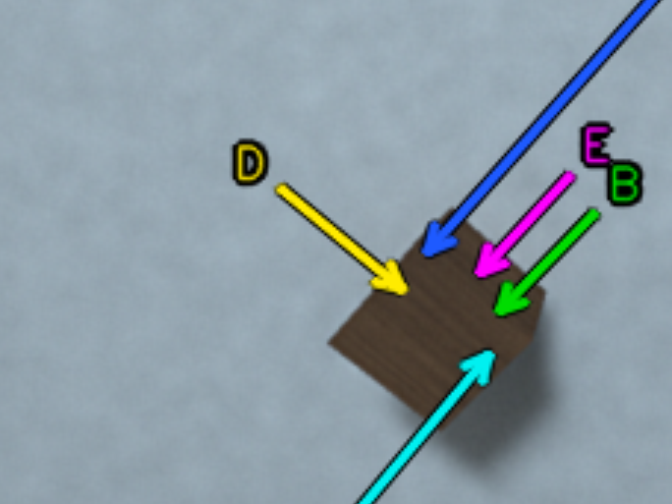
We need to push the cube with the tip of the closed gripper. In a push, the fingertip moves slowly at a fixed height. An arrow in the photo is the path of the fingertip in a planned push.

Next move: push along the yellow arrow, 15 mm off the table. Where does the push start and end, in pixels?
From (281, 189) to (401, 288)

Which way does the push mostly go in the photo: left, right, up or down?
right

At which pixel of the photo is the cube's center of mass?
(446, 315)

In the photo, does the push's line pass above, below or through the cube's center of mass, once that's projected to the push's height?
Through it

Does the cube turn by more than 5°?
No
